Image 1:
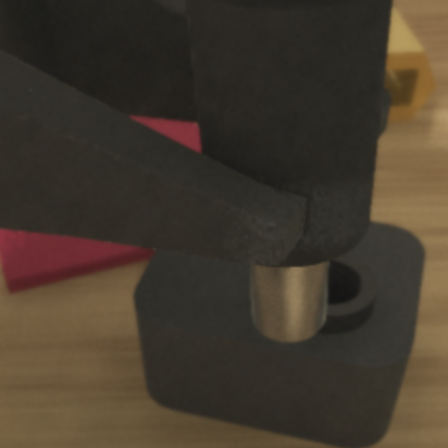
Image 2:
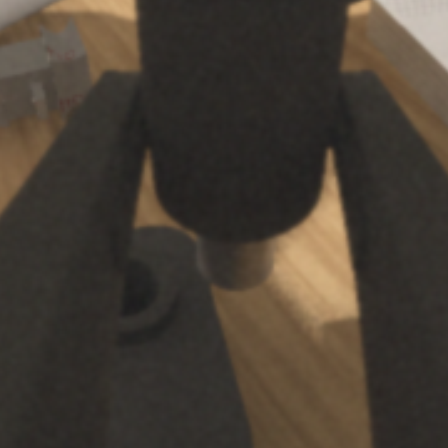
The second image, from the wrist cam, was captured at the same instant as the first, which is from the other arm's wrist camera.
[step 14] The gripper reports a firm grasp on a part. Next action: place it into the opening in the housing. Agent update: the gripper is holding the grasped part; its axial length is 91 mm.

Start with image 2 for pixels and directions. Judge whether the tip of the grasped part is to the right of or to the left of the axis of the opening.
right
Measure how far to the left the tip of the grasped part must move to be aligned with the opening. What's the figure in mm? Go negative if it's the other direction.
19.5
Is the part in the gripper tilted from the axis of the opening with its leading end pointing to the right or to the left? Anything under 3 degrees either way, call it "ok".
ok
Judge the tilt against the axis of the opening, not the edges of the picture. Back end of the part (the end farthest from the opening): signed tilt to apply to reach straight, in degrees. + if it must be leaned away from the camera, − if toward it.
4°
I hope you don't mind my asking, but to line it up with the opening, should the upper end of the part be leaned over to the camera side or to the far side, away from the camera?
Far side
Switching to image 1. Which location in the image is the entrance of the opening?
[329, 281]
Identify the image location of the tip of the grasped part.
[288, 317]
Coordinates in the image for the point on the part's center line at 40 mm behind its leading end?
[288, 92]
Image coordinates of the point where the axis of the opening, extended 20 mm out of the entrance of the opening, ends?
[341, 196]
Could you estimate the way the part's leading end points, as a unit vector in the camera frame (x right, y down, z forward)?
[0.03, 0.69, 0.73]
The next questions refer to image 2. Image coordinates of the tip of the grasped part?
[236, 261]
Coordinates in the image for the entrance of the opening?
[122, 286]
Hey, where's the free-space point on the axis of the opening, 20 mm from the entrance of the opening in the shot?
[105, 209]
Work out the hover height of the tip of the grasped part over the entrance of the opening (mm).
7.6 mm
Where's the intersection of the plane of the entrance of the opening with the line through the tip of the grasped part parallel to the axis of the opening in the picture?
[236, 288]
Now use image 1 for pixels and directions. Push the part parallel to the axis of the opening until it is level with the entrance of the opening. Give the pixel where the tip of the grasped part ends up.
[286, 347]
